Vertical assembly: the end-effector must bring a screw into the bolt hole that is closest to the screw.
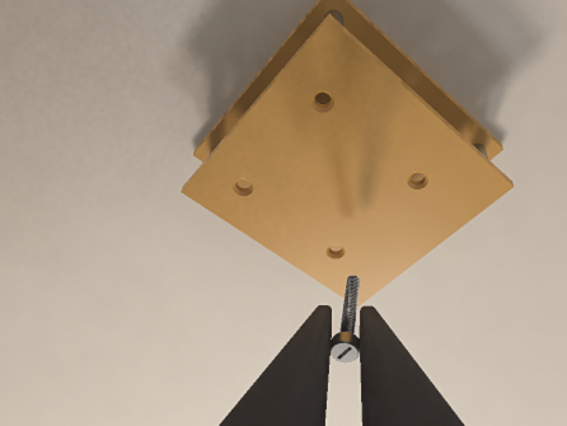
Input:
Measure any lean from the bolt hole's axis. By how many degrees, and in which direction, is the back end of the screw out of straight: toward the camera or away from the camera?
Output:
6°, toward the camera

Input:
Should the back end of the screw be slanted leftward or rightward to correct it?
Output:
It should be slanted rightward.

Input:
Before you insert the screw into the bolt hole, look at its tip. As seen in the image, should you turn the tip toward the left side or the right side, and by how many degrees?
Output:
The left side, 4 degrees

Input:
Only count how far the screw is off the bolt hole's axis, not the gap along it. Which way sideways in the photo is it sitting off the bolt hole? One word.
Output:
right
